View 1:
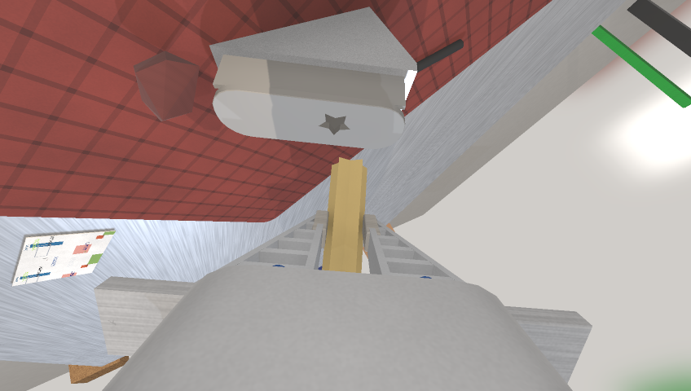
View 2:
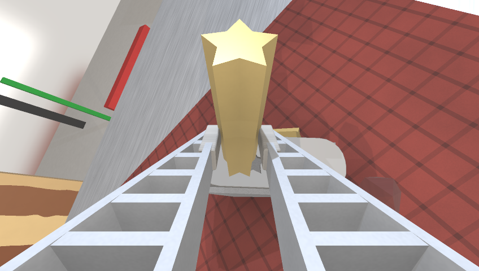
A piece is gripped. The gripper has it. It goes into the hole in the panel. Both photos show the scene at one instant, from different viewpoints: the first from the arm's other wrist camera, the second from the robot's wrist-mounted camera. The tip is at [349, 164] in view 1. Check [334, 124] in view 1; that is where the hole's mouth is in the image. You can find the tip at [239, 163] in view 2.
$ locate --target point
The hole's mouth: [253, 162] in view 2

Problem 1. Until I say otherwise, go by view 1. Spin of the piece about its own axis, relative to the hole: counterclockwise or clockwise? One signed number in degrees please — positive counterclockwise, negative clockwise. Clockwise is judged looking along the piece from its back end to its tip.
+2
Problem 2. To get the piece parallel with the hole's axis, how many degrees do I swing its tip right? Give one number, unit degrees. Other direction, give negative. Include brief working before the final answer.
Tip at [349, 164]
50 mm back along its center line: [342, 260]
If it were straight, that would be at [344, 258]
The difference has a component of 0.9 px left
At about 2.13 px/mm, that's 0.9 / 2.13 = 0.4 mm
Its back end leans asin(0.4 / 50) = 0° that way
Answer: 0
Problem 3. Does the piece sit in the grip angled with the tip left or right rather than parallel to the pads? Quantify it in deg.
0°
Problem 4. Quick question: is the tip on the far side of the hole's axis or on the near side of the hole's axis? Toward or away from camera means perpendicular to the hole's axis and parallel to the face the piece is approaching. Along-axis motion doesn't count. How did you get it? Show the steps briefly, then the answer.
View 1: tip at [349, 164], hole at [334, 124]
View 2: tip at [239, 163], hole at [253, 162]
Let g be the gap along the axis, d the offset away from view 1's camera, and s the offset to the right in view 1
s ≈ 10.3 mm
In view 1 it looks 19.7 mm out along the axis: 0.77 g + 0.63 d - 0.02 s = 19.7
In view 2 it looks -2.8 mm out along the axis: 0.23 g + 0.94 d - 0.27 s = -2.8
Solving: g = 32.3 mm, d = -7.9 mm
Answer: Near side
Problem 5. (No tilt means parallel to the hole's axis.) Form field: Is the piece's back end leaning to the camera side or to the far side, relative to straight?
The back end leans 9° to the far side.
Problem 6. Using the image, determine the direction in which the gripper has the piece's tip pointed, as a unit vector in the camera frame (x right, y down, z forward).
[0.07, -0.96, 0.28]
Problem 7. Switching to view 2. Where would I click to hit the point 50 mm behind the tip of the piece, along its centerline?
[239, 114]
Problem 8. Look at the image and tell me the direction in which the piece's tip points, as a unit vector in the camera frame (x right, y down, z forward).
[0.00, 0.50, 0.87]
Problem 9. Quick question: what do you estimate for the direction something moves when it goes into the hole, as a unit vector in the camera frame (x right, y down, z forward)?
[0.01, 0.35, 0.93]
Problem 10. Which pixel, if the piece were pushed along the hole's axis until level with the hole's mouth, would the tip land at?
[239, 172]
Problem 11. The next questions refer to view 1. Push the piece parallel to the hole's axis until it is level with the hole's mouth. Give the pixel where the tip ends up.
[352, 116]
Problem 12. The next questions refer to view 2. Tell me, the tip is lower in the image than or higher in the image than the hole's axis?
Lower
